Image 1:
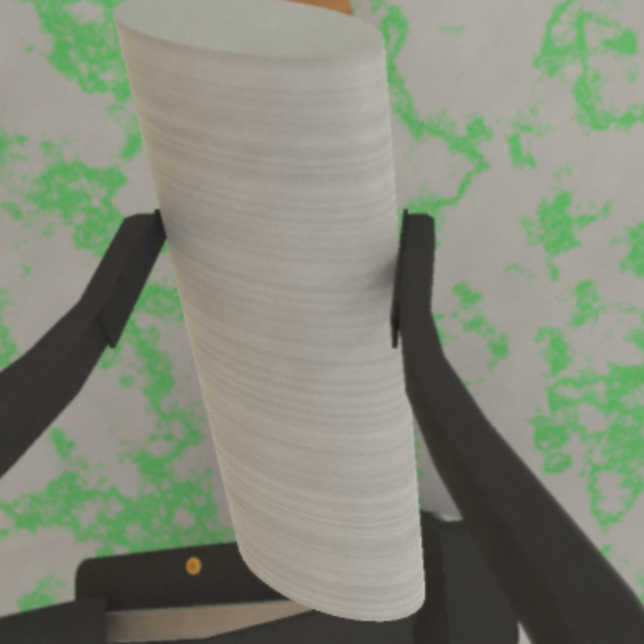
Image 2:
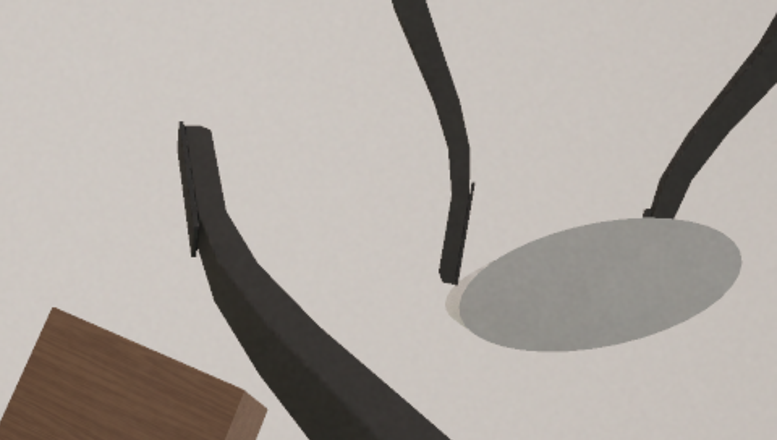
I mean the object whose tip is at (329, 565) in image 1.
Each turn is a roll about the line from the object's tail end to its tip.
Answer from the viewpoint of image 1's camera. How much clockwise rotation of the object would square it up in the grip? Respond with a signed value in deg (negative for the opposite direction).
-26
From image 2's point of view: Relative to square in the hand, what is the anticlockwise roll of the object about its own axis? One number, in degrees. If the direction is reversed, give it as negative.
26
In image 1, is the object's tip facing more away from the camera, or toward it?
away
